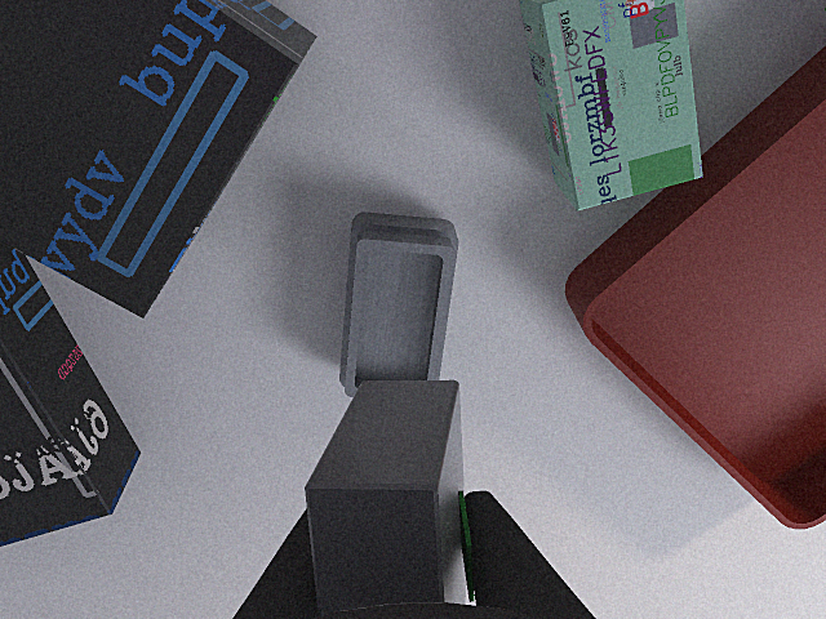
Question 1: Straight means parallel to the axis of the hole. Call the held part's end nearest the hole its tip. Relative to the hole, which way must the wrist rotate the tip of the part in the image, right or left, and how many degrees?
Left, 10 degrees
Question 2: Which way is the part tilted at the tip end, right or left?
Right
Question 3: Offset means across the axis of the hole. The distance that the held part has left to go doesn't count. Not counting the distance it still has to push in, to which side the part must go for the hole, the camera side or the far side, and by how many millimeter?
To the far side, 3.1 mm.
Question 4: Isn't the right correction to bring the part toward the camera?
No
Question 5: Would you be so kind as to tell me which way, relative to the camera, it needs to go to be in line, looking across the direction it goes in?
Away from the camera
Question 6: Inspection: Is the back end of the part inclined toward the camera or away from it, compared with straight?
The back end is inclined 10° toward the camera.
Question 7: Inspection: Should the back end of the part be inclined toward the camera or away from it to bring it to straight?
The back end should be inclined 10° away from the camera.
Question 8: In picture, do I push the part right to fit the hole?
No
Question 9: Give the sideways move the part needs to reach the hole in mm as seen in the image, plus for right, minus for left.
-2.2 mm
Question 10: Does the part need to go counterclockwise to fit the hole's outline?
No
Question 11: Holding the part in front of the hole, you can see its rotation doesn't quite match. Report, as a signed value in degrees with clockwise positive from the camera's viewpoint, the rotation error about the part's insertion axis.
-10 degrees
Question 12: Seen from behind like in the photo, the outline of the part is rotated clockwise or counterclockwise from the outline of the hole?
counterclockwise
